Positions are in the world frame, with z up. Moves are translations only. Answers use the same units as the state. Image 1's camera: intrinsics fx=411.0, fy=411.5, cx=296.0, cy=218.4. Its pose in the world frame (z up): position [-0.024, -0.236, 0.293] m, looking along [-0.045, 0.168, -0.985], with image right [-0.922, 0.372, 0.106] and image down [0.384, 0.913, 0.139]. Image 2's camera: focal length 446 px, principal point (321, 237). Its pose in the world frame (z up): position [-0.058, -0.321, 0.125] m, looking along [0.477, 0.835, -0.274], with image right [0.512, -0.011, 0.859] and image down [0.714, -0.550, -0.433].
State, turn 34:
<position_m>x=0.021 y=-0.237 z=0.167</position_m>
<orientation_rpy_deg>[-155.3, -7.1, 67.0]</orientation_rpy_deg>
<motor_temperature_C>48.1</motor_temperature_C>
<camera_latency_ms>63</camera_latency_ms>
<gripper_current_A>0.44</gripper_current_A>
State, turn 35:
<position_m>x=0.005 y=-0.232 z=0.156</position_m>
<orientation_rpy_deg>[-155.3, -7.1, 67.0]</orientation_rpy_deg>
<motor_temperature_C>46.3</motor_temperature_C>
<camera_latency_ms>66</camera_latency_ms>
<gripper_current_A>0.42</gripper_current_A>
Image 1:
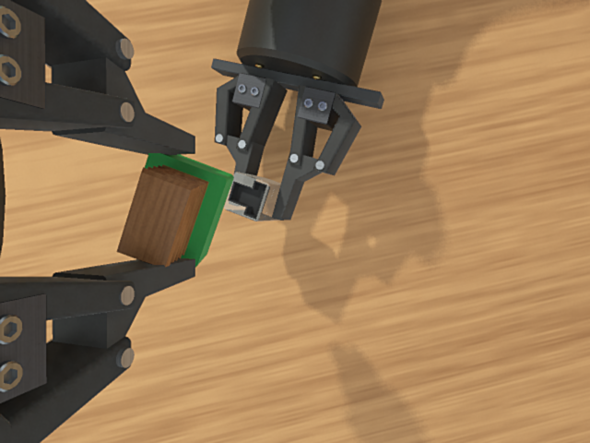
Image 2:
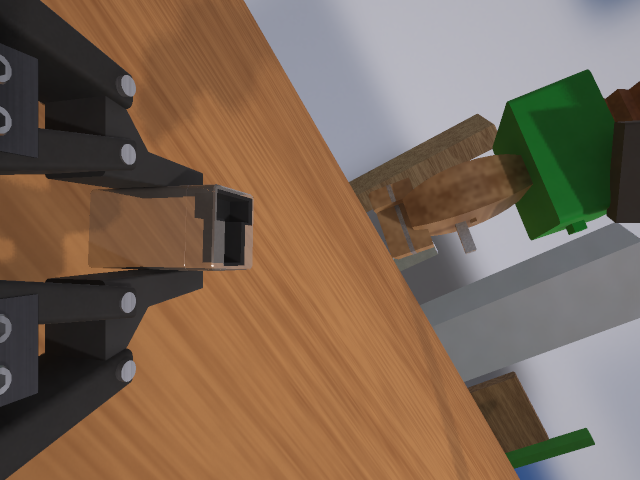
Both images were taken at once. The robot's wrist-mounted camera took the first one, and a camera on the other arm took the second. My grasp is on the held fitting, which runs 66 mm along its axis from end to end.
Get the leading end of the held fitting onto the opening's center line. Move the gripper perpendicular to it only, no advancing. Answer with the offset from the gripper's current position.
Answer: x=0.000 y=0.000 z=0.000

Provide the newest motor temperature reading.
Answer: 46.3 C
